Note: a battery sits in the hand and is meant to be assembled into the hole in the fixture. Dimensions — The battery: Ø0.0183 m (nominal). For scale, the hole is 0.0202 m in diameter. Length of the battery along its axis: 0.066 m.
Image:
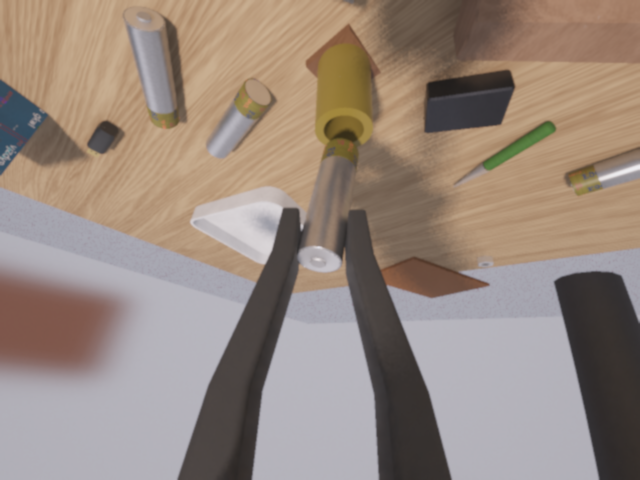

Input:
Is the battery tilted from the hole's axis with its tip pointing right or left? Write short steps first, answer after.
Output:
Tip at [341, 153]
50 mm back along its center line: [324, 230]
If it were straight, that would be at [340, 245]
The difference has a component of 14.7 px left
At about 2.32 px/mm, that's 14.7 / 2.32 = 6.3 mm
Its back end leans asin(6.3 / 50) = 7° that way, so its tip points right
=> right
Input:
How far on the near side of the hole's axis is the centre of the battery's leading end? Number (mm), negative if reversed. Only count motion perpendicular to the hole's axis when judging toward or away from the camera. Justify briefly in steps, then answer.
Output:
Tip at [341, 153], hole at [343, 130]
Gap along the axis ≈ 8.7 mm
Pushed straight in, it lands at [341, 139]
Its miss has a component of 9.0 px to the far side
Scale that way ≈ 1.37 px/mm
Offset = 9.0 / 1.37 = 6.6 mm
=> -6.6
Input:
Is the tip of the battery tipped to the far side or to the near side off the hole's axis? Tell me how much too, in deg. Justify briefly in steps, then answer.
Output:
If it were straight, the battery would be seen about 52° from end-on
It's seen about 38° from end-on
Its back end leans 52 - 38 = 14° to the near side, so its tip points to the far side
=> far side, 14°
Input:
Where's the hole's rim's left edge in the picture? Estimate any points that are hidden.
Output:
[323, 131]
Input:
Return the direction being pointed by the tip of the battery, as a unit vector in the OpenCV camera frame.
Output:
[0.18, -0.81, 0.56]
